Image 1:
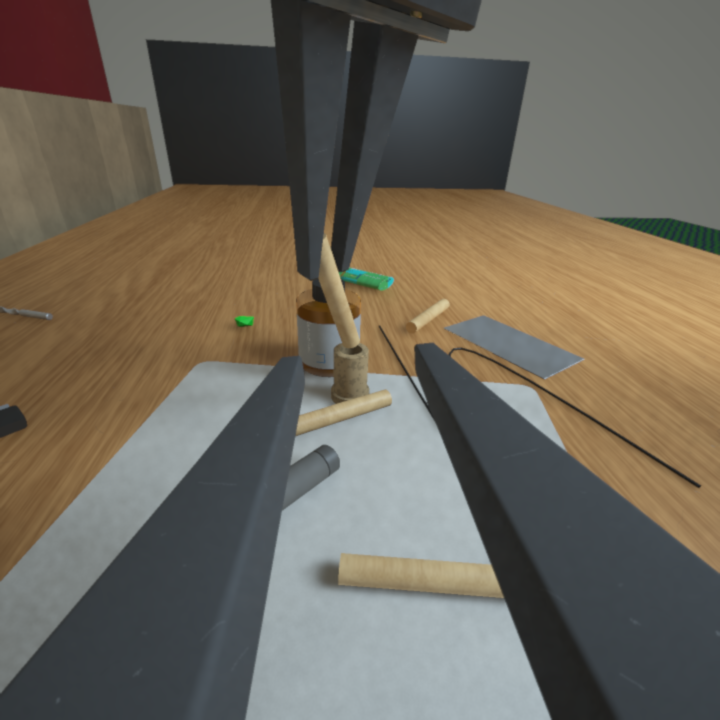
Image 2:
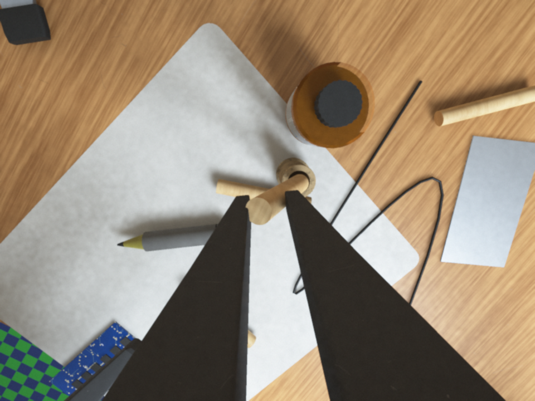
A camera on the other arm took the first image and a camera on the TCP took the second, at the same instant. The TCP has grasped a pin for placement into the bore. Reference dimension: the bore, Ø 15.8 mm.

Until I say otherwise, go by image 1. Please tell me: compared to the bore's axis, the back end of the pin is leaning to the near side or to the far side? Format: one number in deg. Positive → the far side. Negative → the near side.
-14.0

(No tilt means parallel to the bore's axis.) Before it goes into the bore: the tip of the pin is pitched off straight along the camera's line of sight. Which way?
Away from the lens

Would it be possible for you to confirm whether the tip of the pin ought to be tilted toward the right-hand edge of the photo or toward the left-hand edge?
It ought to be tilted toward the left-hand edge.

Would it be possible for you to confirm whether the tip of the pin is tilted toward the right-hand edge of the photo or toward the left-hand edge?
It is tilted toward the right-hand edge.

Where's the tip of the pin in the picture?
(351, 342)

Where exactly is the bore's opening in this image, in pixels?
(351, 349)

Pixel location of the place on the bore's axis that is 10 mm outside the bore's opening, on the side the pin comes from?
(351, 336)

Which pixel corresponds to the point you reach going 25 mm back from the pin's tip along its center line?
(341, 313)

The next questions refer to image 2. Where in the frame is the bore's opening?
(298, 181)

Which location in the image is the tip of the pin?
(299, 183)

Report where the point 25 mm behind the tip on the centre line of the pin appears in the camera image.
(290, 189)

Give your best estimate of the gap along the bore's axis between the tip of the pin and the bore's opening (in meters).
0.0057

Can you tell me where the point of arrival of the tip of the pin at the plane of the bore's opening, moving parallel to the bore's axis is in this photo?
(298, 181)

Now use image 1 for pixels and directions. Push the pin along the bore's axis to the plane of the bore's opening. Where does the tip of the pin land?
(351, 349)

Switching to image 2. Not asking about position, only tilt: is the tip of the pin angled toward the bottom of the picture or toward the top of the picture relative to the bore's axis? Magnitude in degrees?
0.3° up

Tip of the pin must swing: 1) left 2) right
1

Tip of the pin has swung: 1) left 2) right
2
